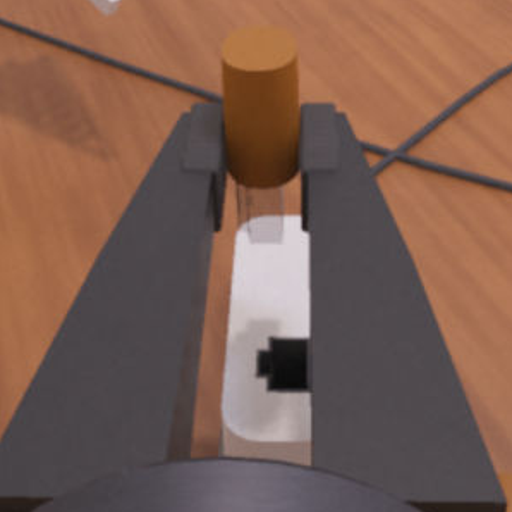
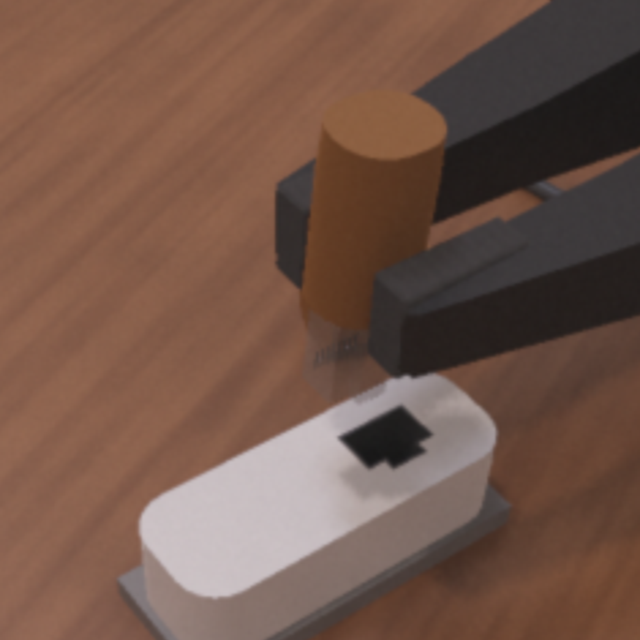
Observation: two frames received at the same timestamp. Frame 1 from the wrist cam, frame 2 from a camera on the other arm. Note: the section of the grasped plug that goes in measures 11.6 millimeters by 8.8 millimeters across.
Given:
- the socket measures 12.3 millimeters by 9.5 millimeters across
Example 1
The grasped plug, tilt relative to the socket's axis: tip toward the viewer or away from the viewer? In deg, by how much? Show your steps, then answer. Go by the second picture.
Tip at x=347, y=377
30 mm back along its center line: x=373, y=203
If it were straight, that would be at x=362, y=205
The difference has a component of 3.6 px away from the viewer
At about 4.93 px/mm, that's 3.6 / 4.93 = 0.7 mm
Its upper end leans asin(0.7 / 30) = 1° that way, so its tip points toward the viewer
Answer: toward, 1°
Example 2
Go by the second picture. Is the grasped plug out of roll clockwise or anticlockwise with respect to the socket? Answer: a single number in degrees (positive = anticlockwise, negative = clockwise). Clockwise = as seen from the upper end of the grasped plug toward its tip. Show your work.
Across its tip, its midline runs from x=315, y=391 to x=379, y=362
Matched to the socket, that would run from x=315, y=391 to x=379, y=362
So it's rolled about 0°
Answer: 0
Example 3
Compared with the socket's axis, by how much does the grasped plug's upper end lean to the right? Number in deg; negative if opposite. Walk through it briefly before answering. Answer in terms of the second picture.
Tip at x=347, y=377
30 mm back along its center line: x=373, y=203
If it were straight, that would be at x=362, y=205
The difference has a component of 11.0 px to the right
At about 7.89 px/mm, that's 11.0 / 7.89 = 1.4 mm
Its upper end leans asin(1.4 / 30) = 3° that way, so its tip points to the left
Answer: 3
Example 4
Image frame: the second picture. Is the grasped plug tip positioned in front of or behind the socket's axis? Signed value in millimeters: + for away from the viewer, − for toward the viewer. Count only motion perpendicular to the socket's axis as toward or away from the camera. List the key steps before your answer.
The second picture: tip at x=347, y=377, socket at x=385, y=436
The first picture: tip at x=266, y=223, socket at x=289, y=363
Let g be the gap along the axis, d the offset away from the second picture's camera, and s the offset to the right in the second picture
s ≈ -6.7 mm
In the second picture it looks 7.8 mm out along the axis: 0.69 g + 0.72 d + 0.02 s = 7.8
In the first picture it looks 25.8 mm out along the axis: 0.67 g - 0.5 d - 0.54 s = 25.8
Solving: g = 24.1 mm, d = -12.1 mm
Answer: -12.1
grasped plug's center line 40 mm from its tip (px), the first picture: x=259, y=53
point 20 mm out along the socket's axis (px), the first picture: x=288, y=286
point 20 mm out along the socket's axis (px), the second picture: x=396, y=346
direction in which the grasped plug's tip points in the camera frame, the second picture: [-0.11, 0.62, 0.78]
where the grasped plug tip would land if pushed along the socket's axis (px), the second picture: x=338, y=486
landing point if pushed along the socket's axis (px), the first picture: x=269, y=314
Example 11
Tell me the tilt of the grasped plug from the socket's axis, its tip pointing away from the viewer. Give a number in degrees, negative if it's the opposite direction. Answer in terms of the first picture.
3
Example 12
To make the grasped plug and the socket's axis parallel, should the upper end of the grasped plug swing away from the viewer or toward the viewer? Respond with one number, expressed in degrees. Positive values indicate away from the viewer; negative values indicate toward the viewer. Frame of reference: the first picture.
3
